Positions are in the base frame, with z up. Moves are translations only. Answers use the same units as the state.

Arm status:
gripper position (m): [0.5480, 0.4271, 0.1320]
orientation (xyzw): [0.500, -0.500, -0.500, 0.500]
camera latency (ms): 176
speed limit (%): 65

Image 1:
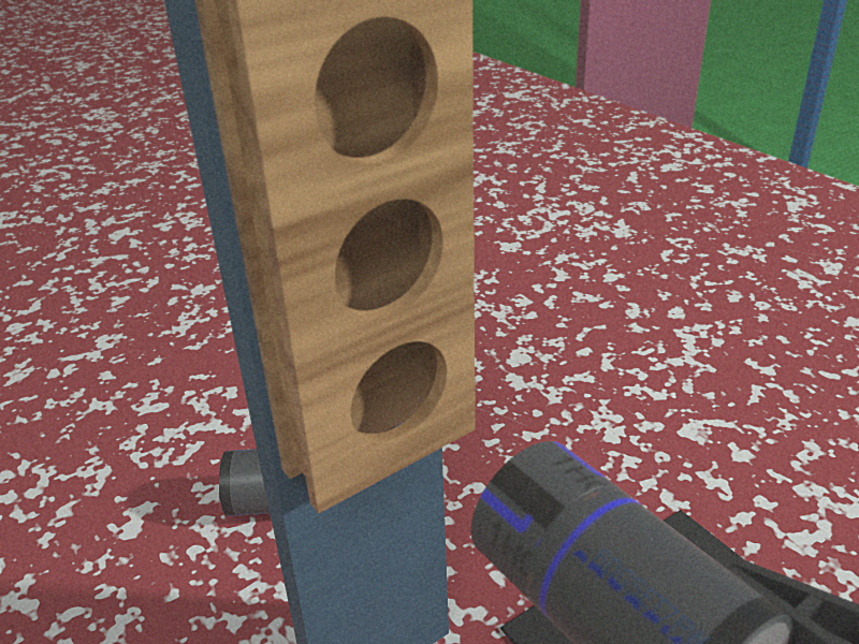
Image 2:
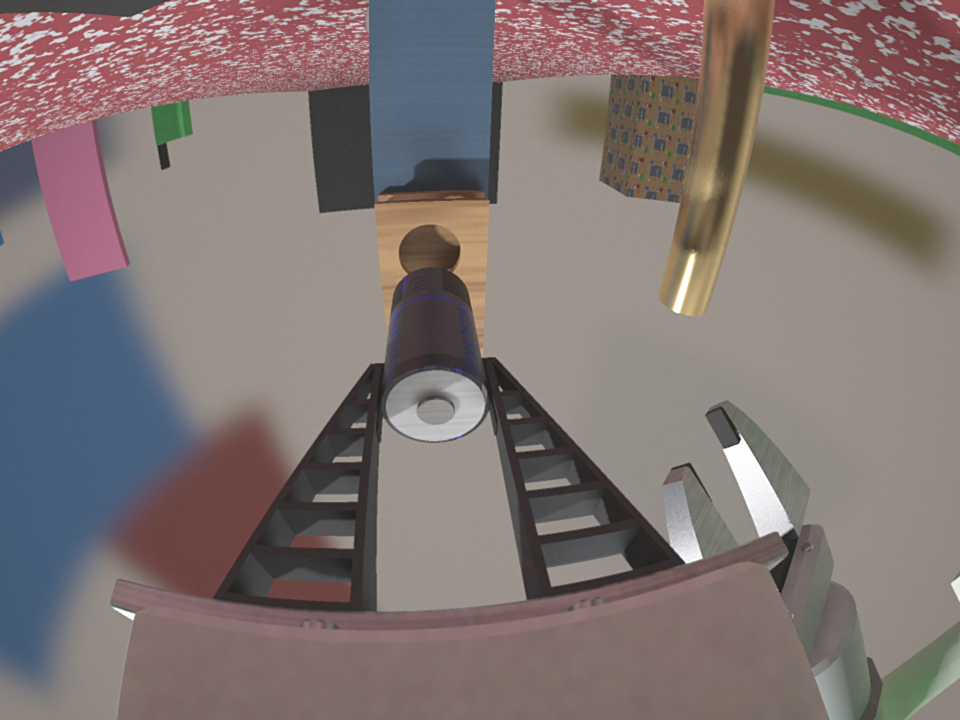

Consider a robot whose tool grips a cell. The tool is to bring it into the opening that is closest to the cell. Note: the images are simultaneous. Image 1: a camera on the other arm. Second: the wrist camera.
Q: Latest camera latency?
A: 176 ms
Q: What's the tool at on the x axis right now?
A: 0.5480 m
